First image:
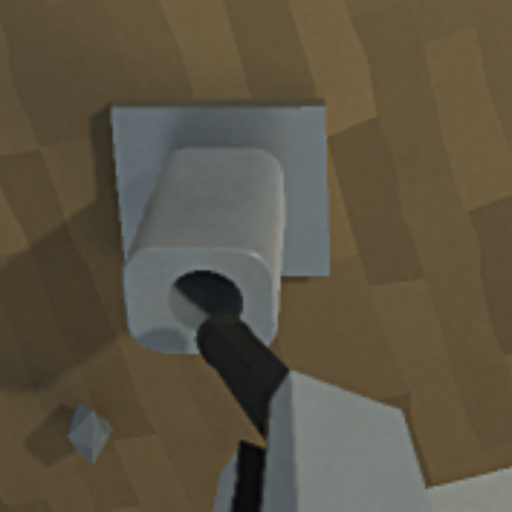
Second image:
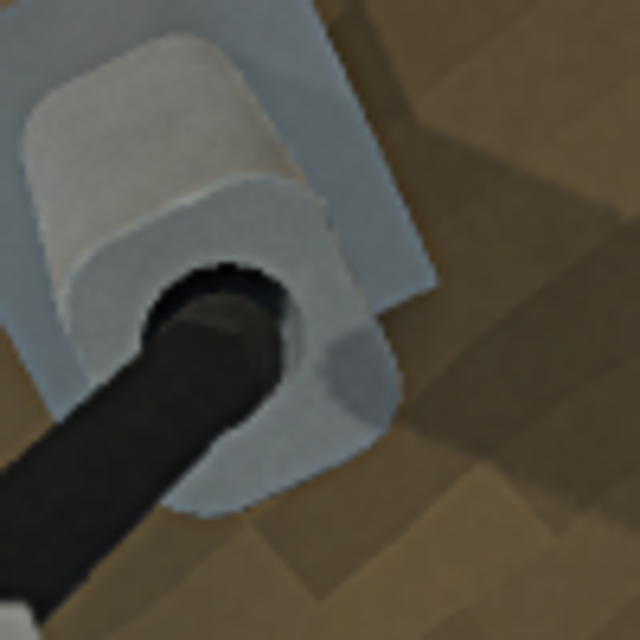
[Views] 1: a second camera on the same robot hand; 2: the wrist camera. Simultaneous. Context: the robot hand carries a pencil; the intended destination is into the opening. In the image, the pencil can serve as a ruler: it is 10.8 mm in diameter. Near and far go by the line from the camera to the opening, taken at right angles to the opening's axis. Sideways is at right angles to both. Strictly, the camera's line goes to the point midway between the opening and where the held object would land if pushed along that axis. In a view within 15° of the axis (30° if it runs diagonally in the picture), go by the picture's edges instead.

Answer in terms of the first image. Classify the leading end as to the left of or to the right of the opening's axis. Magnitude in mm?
4.7 mm right
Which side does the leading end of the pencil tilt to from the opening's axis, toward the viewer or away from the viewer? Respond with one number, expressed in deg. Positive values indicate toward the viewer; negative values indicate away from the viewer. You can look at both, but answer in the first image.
-24
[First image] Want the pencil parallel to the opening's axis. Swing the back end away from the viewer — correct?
yes
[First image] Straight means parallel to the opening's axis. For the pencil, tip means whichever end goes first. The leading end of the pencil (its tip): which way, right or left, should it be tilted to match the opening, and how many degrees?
Right, 9°
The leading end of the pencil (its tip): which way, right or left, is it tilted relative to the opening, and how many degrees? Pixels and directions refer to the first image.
Left, 9°
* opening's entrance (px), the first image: (205, 302)
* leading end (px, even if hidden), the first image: (222, 338)
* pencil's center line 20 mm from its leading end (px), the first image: (238, 358)
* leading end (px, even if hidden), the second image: (230, 348)
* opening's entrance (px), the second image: (223, 342)
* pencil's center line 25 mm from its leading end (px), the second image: (136, 438)
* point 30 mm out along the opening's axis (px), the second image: (276, 472)
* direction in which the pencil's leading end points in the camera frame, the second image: [0.41, -0.35, 0.84]
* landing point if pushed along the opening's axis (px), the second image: (210, 298)
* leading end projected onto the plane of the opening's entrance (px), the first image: (227, 305)
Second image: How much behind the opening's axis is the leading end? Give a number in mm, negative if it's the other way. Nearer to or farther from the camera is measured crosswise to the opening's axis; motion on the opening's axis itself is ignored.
-4.7
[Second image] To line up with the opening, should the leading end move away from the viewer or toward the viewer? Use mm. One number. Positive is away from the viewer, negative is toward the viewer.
4.7
